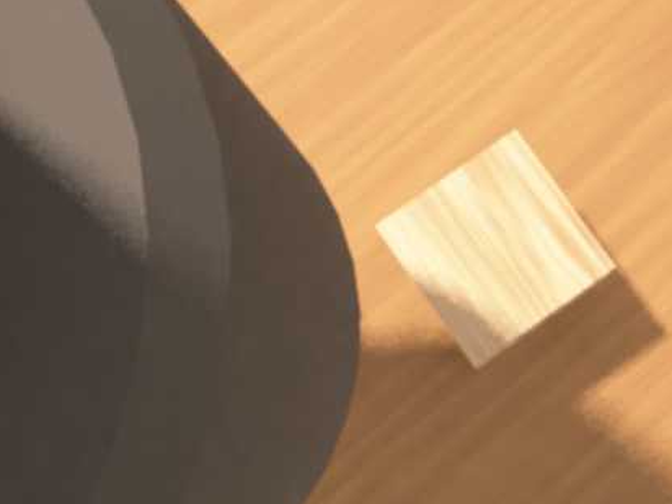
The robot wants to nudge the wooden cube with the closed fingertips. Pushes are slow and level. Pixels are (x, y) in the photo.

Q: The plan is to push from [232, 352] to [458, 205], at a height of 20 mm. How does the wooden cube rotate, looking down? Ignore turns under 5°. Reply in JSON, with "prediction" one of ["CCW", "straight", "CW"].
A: {"prediction": "CW"}
